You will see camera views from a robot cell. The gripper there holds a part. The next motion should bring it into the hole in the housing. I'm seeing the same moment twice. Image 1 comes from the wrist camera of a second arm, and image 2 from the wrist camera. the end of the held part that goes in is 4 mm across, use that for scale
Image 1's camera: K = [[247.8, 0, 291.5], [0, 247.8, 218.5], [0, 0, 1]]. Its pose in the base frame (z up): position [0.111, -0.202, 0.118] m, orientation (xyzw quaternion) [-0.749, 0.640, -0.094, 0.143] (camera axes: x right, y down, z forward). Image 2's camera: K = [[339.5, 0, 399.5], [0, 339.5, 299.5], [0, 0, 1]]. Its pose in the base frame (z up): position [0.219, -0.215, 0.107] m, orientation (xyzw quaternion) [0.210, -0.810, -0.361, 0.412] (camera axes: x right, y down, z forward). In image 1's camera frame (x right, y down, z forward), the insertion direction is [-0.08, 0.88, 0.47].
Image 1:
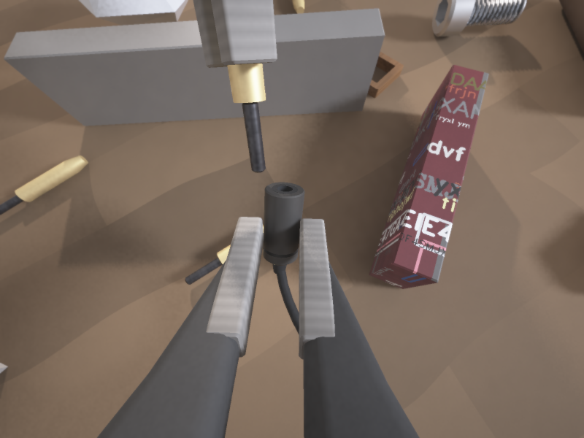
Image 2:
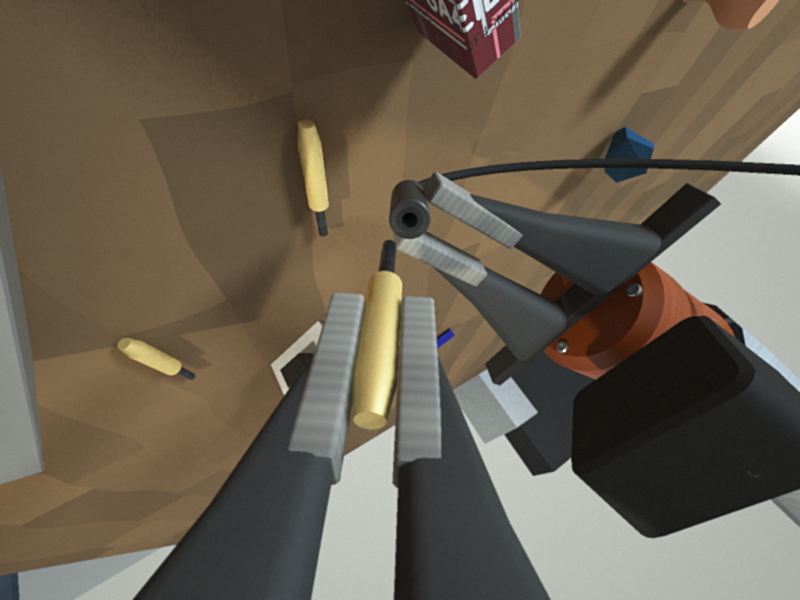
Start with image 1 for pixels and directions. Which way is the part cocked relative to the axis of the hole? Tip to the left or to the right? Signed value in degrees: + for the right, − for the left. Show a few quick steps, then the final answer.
Tip at (258, 171)
20 mm back along its center line: (248, 91)
If it were straight, that would be at (260, 91)
The difference has a component of 11.5 px to the left
At about 4.18 px/mm, that's 11.5 / 4.18 = 2.8 mm
Its back end leans asin(2.8 / 20) = 8° that way, so its tip points to the right
Answer: 8

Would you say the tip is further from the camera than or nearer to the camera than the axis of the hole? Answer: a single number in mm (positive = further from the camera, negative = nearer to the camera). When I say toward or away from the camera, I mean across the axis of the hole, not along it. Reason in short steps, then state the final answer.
Image 1: tip at (258, 171), hole at (284, 188)
Image 2: tip at (389, 244), hole at (409, 220)
Let g be the gap along the axis, d the offset away from image 1's camera, and s the offset to the right in image 1
s ≈ -7.5 mm
In image 1 it looks 4.4 mm out along the axis: 0.93 g + 0.37 d + 0.02 s = 4.4
In image 2 it looks -5.9 mm across the axis (right is positive): -0.85 d + 0.52 s = -5.9
Solving: g = 4.0 mm, d = 2.4 mm
Answer: 2.4

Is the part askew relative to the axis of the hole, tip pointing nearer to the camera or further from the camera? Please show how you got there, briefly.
If it were straight, the part would be seen about 72° from end-on
It's seen about 70° from end-on
Its back end leans 72 - 70 = 2° nearer to the camera, so its tip points further from the camera
Answer: Further

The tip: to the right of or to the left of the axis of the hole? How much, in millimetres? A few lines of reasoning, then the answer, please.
Tip at (258, 171), hole at (284, 188)
Gap along the axis ≈ 4.1 mm
Pushed straight in, it lands at (258, 184)
Its miss has a component of 26.3 px to the left
Scale that way ≈ 3.49 px/mm
Offset = 26.3 / 3.49 = 7.5 mm
Answer: Left, 7.5 mm
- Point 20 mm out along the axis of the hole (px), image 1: (290, 113)
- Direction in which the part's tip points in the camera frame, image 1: [0.06, 0.85, 0.52]
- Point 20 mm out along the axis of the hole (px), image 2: (411, 249)
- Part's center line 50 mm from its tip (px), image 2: (371, 405)
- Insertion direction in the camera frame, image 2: [0.01, -0.53, 0.85]
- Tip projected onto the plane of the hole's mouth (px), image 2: (390, 239)

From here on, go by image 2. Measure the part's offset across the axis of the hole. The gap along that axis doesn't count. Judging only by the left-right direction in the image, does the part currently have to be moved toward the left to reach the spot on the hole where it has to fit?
No

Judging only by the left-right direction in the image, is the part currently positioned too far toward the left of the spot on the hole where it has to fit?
Yes
